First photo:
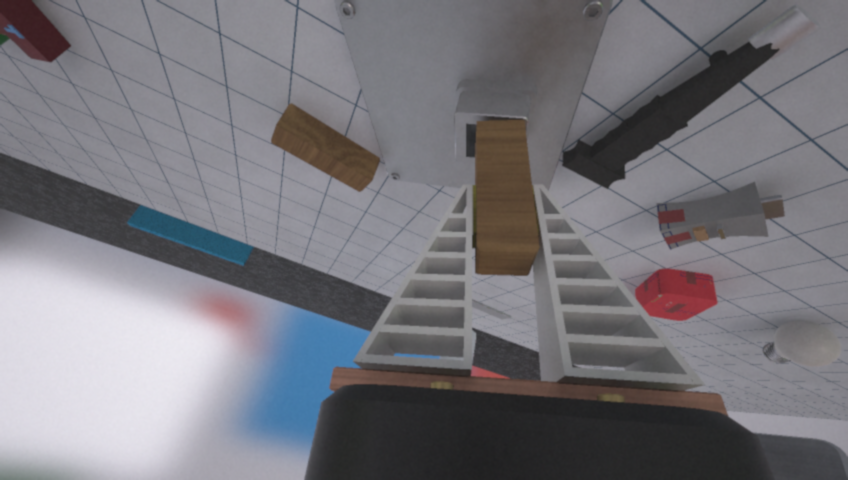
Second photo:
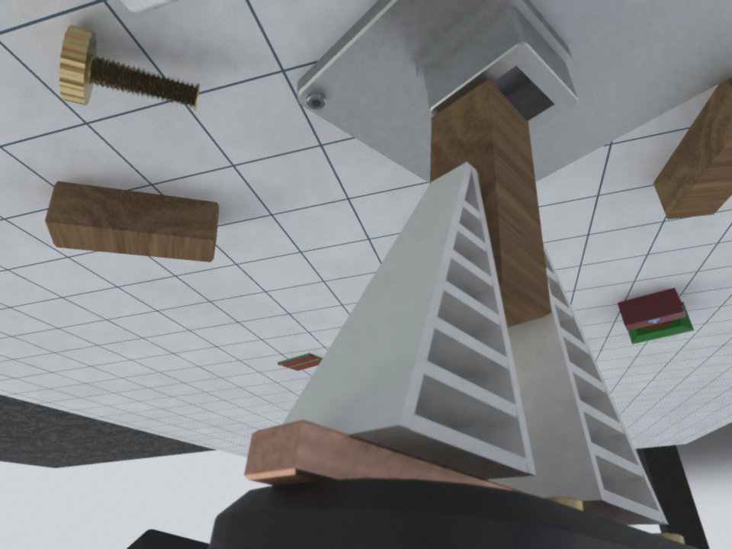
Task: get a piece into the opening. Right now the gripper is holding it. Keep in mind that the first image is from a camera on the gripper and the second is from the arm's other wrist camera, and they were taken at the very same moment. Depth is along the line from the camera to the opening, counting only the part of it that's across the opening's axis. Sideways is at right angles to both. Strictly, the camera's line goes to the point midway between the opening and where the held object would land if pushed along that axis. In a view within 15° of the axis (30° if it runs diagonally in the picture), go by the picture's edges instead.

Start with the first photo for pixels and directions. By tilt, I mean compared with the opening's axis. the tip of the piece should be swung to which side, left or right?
right

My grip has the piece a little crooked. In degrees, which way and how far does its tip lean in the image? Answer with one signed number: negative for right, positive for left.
8.8°

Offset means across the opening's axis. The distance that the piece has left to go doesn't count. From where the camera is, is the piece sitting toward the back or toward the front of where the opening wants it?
front

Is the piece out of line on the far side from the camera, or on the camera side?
On the camera side, 5.9 mm.

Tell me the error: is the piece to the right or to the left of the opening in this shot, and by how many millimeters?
To the right, 3.6 millimeters

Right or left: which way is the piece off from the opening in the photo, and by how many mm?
Right, 3.6 mm

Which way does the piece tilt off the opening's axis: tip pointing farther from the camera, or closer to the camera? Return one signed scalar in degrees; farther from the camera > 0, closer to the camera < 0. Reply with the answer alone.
3.2

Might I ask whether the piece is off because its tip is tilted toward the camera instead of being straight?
No
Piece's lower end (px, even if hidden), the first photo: (498, 137)
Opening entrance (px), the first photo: (488, 143)
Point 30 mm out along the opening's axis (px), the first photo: (477, 198)
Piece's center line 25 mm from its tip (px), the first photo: (500, 182)
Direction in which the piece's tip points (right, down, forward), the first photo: [0.08, -0.85, 0.52]
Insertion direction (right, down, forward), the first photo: [0.23, -0.86, 0.46]
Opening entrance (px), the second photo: (504, 107)
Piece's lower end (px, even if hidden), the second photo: (479, 117)
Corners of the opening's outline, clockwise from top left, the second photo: (452, 110), (516, 65), (554, 104), (493, 142)
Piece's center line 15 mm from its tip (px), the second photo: (481, 157)
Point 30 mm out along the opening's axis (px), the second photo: (526, 198)
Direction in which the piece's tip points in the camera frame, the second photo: [0.08, -0.85, 0.52]
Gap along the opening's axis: 1.8 mm
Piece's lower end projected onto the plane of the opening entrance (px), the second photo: (478, 112)
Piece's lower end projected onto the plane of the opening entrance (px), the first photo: (498, 133)

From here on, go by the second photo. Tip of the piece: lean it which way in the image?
Left
